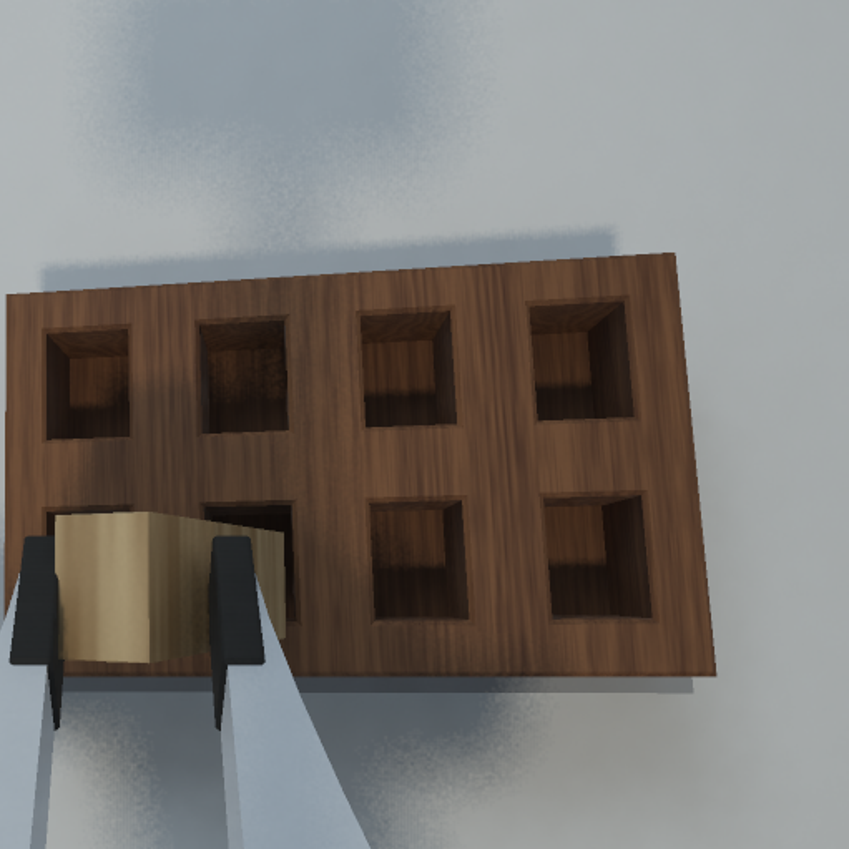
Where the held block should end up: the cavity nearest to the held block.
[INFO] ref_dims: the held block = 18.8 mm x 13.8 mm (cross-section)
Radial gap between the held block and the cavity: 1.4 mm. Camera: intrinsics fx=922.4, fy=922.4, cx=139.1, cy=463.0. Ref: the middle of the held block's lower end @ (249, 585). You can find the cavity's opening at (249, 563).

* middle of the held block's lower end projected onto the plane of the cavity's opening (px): (249, 585)
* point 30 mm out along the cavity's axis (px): (242, 557)
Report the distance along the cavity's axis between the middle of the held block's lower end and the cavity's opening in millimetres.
Unclear when looking along the axis: roughly 0 to 11 mm. A side view would help.
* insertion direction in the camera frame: [0.15, 0.13, 0.98]
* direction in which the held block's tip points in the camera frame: [0.44, 0.11, 0.89]
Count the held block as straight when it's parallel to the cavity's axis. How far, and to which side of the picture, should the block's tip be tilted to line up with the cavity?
17° to the left
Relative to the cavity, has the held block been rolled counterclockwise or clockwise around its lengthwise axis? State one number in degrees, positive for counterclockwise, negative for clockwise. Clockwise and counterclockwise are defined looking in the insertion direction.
-1
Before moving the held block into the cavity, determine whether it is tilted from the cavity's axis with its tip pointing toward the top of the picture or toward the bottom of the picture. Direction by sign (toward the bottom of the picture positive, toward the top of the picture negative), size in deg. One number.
0
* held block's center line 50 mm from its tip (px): (125, 586)
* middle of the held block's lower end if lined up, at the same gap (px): (248, 563)
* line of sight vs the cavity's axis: 2 deg
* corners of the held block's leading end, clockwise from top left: (213, 534), (284, 532), (286, 638), (214, 636)
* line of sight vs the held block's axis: 19 deg
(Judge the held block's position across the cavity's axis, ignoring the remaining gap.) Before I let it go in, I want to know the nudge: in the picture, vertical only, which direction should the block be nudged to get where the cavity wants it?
Up
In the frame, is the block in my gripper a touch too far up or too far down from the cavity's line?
down
